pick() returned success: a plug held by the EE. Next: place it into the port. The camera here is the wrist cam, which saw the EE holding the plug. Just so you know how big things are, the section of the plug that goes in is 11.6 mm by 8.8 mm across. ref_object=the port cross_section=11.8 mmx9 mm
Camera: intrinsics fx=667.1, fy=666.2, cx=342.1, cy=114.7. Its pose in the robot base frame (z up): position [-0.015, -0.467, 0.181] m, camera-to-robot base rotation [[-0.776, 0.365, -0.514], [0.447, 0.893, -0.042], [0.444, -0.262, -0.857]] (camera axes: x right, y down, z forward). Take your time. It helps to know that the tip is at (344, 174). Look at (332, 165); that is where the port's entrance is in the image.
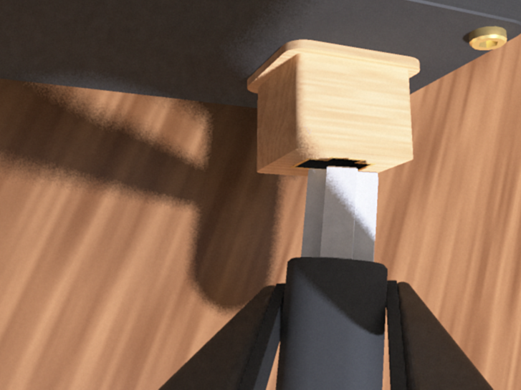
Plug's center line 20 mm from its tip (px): (335, 294)
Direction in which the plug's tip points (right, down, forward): [0.07, -0.95, 0.32]
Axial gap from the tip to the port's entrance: 2 mm
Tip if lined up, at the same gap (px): (332, 177)
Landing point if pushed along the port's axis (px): (343, 162)

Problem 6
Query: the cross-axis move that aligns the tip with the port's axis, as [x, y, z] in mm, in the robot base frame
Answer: [0.5, -0.3, -3.2]

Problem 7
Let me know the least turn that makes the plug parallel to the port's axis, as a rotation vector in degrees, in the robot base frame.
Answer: [0, 0, 6]

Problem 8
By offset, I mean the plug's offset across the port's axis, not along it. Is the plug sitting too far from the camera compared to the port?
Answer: No

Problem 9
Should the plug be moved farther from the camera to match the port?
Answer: Yes

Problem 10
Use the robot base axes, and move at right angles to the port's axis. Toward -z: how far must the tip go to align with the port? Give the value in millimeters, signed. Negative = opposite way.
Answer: 3

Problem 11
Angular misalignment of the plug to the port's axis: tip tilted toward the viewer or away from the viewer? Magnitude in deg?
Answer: 2.3° away

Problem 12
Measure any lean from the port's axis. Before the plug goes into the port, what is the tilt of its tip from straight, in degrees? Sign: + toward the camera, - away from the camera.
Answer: -2.3°

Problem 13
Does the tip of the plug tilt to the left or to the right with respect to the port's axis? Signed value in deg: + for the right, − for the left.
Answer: 5.2

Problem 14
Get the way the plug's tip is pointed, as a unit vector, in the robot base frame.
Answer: [-0.56, -0.83, 0.00]

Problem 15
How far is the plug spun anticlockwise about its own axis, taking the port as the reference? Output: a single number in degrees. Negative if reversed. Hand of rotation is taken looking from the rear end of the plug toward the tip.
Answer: 29.8
